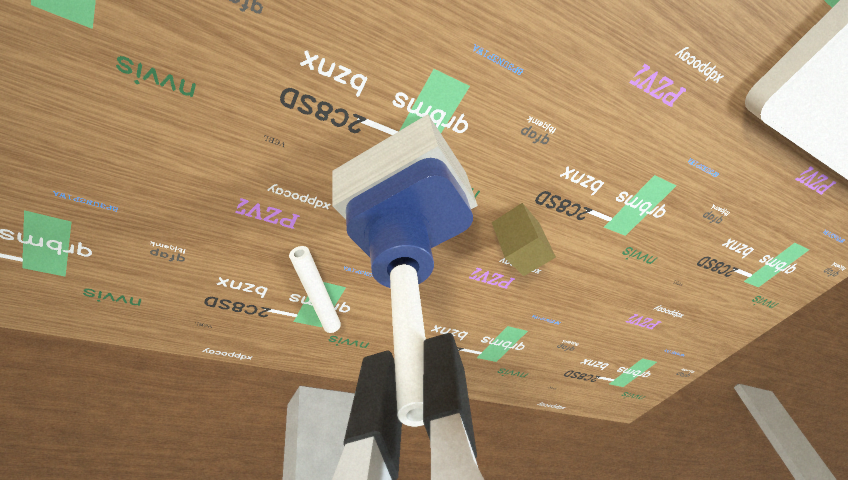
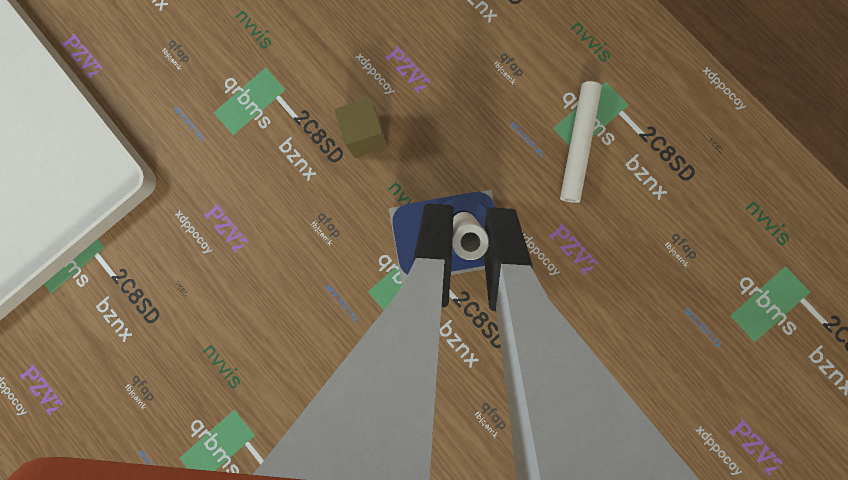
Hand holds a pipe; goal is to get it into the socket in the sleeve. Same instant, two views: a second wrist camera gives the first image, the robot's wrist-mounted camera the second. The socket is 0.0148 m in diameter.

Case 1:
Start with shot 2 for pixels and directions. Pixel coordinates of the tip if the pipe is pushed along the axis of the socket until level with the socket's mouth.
(463, 225)
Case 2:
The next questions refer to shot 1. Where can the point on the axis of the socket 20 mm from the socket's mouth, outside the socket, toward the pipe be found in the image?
(408, 302)
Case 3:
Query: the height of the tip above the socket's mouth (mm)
4 mm
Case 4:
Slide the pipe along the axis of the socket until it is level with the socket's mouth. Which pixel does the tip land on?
(402, 268)
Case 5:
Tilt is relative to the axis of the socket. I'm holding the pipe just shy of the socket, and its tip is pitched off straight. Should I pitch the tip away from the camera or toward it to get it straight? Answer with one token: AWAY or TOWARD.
TOWARD
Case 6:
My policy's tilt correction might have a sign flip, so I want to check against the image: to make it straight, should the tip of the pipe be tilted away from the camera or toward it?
The tip should be tilted toward the camera.
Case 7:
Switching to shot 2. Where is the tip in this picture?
(464, 224)
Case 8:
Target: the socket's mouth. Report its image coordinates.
(463, 225)
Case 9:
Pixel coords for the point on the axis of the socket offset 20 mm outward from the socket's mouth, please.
(464, 220)
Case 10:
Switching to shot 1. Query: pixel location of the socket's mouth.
(403, 268)
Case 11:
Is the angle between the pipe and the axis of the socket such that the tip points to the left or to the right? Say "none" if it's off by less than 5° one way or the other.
none
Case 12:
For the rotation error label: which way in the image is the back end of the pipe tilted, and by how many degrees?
Left, 2°
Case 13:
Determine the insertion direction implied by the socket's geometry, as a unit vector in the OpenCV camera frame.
[-0.14, -0.68, 0.72]
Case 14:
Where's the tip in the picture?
(403, 275)
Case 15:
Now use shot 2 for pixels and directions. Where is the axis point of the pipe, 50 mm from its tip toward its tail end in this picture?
(467, 234)
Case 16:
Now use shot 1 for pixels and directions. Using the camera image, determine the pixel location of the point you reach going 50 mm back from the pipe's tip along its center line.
(411, 359)
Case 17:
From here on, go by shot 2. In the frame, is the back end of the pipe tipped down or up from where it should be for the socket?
down
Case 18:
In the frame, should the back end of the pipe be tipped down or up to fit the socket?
up
